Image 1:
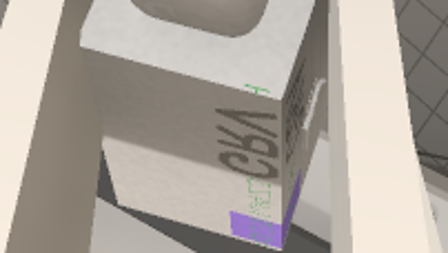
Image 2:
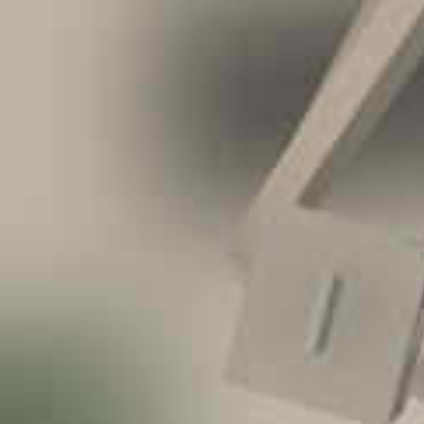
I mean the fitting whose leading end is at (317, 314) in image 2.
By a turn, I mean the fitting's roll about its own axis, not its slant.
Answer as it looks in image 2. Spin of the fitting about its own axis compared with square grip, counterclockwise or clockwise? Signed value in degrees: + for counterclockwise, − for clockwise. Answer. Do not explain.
16.8
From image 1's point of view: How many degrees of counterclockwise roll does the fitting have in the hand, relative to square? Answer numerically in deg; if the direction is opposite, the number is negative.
-16.8
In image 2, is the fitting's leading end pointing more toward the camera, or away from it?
Toward
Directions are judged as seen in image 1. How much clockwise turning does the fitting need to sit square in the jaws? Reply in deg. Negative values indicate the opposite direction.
-16.8
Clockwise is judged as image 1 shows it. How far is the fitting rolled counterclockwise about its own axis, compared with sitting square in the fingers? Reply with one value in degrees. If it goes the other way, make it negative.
-16.8
